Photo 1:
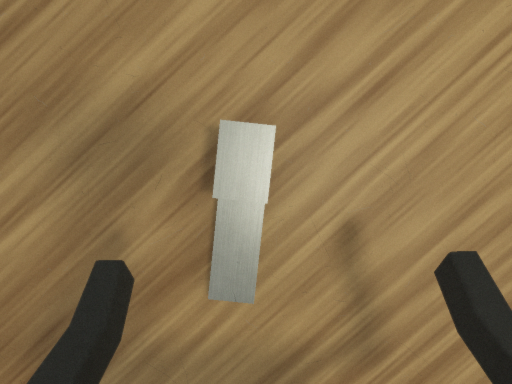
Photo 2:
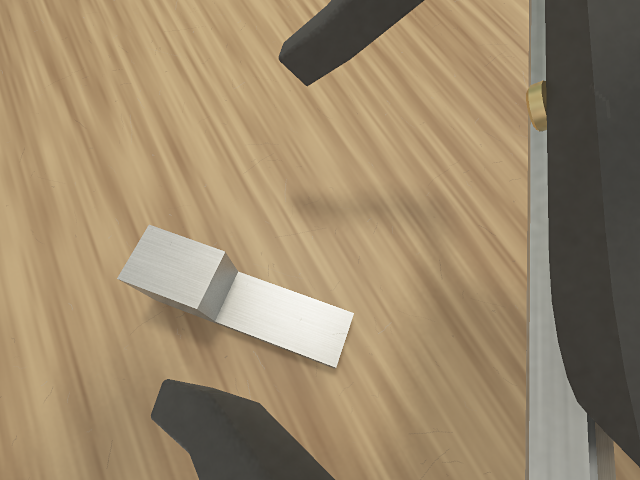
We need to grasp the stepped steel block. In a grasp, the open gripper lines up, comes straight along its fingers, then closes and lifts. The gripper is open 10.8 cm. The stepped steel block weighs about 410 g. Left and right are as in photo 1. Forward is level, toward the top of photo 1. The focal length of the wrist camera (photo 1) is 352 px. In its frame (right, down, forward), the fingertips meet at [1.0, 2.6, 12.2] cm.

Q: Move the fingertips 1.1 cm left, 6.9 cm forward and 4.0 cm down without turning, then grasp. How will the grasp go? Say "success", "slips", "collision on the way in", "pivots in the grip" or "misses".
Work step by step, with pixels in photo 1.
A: Open fingertips: [133, 92] and [374, 86]
Their height above the table: 4.2 cm
Way in: clear.
Between the pads: nothing. They close 0.4 cm to the side of it.
Answer: misses
